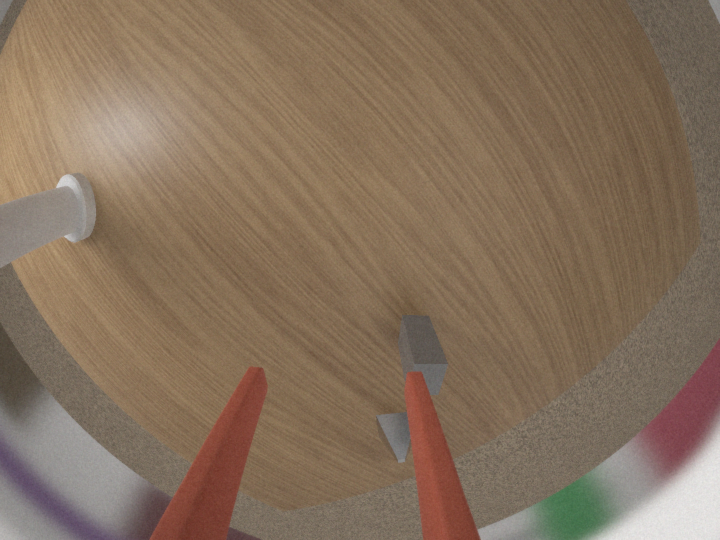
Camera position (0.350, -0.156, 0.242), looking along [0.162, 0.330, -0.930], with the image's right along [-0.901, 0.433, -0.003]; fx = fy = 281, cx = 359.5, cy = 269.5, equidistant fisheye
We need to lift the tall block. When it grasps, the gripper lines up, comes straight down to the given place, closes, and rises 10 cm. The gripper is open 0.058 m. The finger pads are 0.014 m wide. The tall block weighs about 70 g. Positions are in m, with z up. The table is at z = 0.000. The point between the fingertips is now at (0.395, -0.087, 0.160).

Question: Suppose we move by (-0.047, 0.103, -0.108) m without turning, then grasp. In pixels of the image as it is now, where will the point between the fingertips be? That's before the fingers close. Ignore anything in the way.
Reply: (446, 352)

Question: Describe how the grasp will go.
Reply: A finger hits the tall block on the way in.

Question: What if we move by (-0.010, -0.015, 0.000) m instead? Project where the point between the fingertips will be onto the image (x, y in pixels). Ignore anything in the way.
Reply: (339, 348)

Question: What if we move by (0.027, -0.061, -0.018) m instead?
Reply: (215, 266)
